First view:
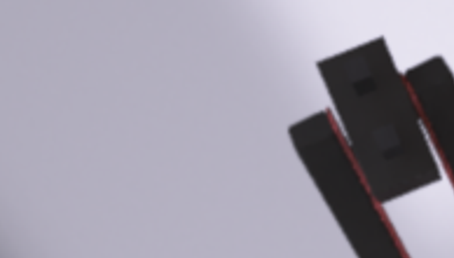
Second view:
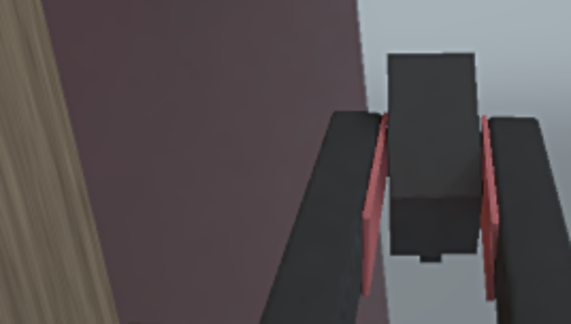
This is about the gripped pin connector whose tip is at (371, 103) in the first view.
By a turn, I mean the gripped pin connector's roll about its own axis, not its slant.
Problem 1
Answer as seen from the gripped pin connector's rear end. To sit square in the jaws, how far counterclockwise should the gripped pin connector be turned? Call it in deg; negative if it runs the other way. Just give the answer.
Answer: -4
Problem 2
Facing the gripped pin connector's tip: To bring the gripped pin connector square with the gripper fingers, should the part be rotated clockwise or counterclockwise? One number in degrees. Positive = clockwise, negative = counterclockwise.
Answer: -4
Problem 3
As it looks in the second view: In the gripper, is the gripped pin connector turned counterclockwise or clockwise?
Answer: Counterclockwise
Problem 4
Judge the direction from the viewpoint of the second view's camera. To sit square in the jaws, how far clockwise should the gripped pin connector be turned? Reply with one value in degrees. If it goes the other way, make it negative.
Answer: 4
